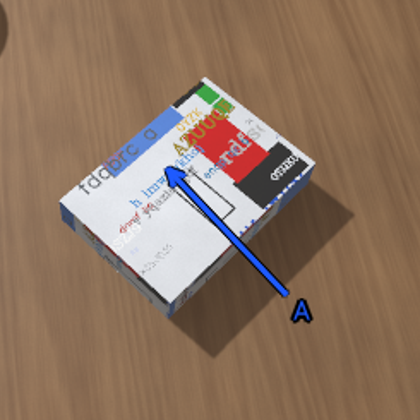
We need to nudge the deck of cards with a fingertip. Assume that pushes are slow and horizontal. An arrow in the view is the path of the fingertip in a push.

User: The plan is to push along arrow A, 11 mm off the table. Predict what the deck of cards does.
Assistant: It slides along with almost no turn.
